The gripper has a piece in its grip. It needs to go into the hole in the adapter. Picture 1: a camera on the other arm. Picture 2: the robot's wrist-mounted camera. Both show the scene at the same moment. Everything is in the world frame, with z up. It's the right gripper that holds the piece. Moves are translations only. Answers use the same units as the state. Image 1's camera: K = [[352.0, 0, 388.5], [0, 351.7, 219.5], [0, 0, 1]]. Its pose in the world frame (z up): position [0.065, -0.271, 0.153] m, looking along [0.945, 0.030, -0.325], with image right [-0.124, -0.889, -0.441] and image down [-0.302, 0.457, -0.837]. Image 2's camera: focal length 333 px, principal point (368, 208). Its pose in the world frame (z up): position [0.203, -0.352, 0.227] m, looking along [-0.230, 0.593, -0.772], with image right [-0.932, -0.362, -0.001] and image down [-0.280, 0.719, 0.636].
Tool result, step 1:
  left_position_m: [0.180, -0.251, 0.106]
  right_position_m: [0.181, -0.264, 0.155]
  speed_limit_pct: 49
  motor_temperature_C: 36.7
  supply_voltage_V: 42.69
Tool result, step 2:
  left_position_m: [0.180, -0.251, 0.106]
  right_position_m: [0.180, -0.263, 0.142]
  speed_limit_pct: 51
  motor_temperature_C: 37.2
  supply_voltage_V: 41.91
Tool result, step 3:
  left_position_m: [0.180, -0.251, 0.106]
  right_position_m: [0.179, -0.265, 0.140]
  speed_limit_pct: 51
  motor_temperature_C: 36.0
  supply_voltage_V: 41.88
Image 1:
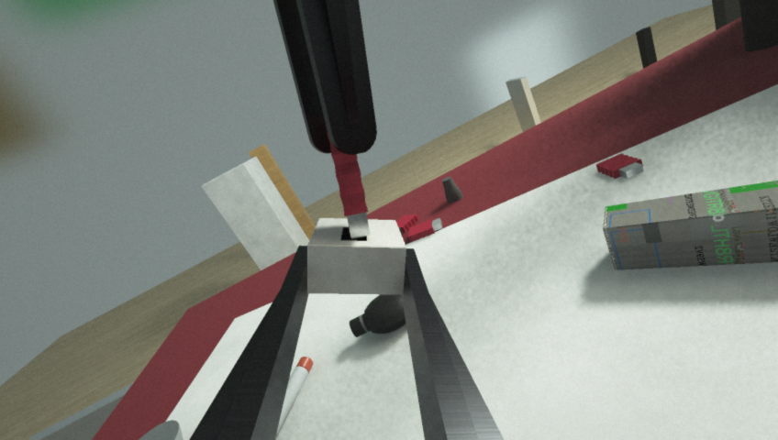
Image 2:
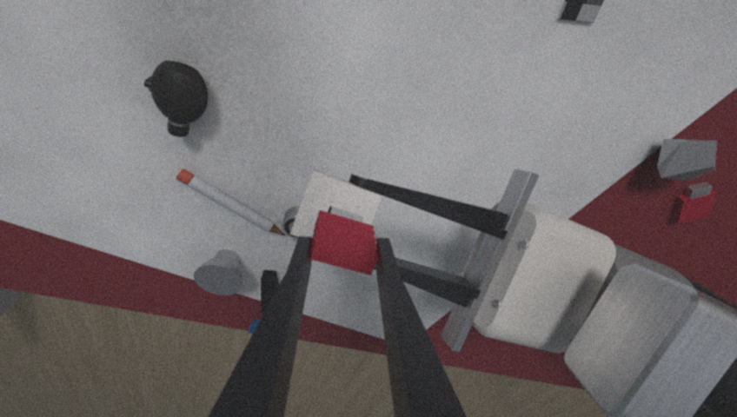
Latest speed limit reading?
51%
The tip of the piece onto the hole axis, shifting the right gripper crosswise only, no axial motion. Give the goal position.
[0.179, -0.263, 0.141]
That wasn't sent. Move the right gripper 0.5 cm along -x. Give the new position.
[0.174, -0.265, 0.140]
